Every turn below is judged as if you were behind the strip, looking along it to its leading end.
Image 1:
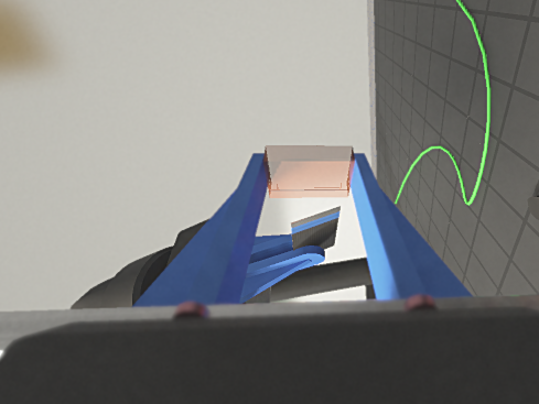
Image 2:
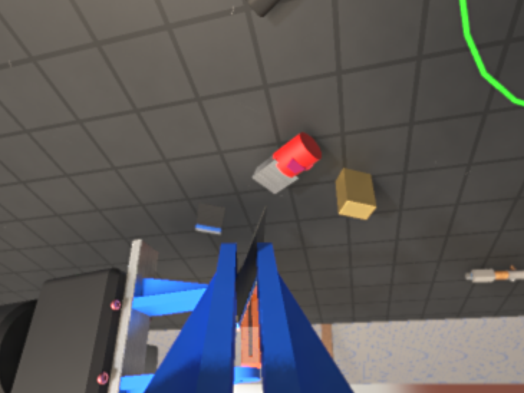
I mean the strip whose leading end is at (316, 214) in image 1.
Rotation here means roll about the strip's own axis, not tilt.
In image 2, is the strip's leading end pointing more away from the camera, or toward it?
Away
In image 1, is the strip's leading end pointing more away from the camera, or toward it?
Toward
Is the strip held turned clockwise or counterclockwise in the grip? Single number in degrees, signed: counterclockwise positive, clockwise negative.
-20
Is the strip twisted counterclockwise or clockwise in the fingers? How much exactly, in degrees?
Clockwise, 20 degrees
